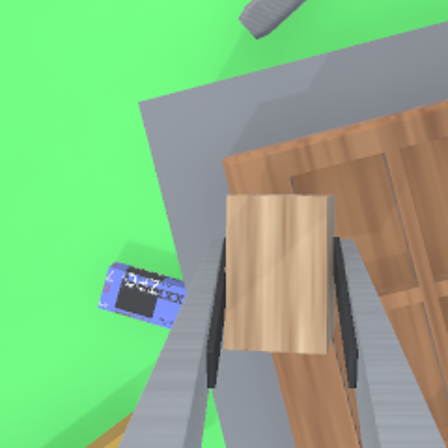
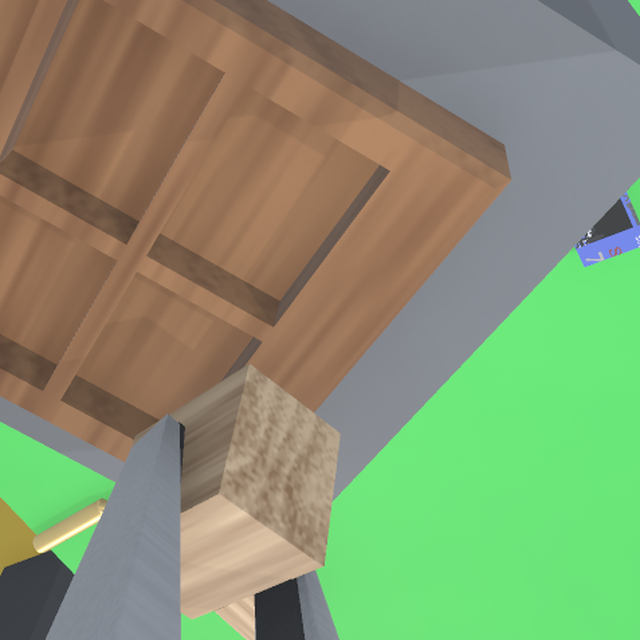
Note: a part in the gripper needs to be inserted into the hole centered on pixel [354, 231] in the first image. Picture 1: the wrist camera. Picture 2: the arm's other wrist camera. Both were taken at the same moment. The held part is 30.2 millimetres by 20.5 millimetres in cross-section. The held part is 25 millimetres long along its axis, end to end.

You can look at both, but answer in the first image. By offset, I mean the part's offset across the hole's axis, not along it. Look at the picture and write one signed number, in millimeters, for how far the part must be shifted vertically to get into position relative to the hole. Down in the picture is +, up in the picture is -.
-5.5 mm
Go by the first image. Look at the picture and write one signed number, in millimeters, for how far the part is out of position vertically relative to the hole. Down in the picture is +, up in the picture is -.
+5.5 mm
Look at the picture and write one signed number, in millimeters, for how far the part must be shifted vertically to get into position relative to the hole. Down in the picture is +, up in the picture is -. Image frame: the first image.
-5.5 mm
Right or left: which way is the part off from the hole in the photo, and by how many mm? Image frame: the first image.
Left, 15.2 mm
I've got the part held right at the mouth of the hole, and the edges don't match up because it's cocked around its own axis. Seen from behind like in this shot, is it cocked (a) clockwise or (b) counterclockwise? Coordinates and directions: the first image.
a
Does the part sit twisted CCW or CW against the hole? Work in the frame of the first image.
It sits twisted 14.6° CW.
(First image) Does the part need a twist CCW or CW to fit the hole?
It needs a 14.6° twist CCW.
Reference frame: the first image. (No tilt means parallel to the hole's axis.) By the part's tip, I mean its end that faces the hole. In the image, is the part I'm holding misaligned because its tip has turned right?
Yes
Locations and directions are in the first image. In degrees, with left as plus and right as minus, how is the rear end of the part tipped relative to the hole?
+5.7°
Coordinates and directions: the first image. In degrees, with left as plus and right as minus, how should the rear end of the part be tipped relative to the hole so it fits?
-5.7°
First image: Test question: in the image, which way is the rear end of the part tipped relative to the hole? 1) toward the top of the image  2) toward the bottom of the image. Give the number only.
1
